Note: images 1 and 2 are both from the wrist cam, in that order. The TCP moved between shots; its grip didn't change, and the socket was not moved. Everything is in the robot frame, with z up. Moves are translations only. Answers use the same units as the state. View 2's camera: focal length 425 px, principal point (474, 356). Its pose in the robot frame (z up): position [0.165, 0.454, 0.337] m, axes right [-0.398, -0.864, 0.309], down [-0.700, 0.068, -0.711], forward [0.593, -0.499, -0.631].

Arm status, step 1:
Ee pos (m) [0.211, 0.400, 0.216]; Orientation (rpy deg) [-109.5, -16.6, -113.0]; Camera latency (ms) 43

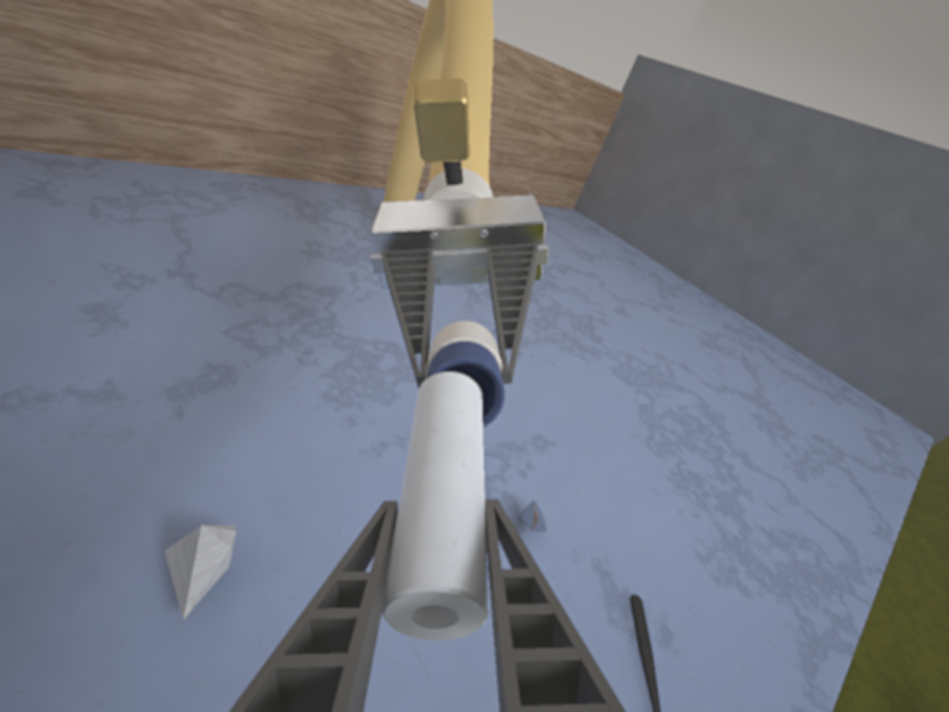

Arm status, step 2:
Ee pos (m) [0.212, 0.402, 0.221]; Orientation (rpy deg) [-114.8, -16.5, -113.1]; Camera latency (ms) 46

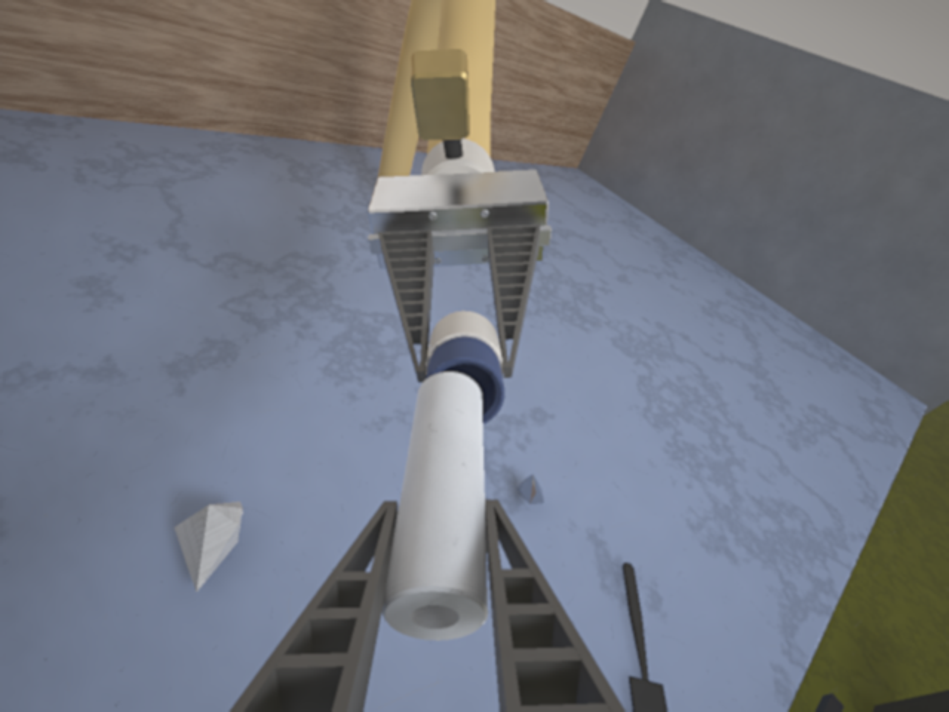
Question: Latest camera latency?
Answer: 46 ms

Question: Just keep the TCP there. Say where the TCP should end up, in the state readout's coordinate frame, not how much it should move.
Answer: [0.212, 0.402, 0.221]

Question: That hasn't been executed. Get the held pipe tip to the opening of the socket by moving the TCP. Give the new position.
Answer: [0.213, 0.394, 0.220]
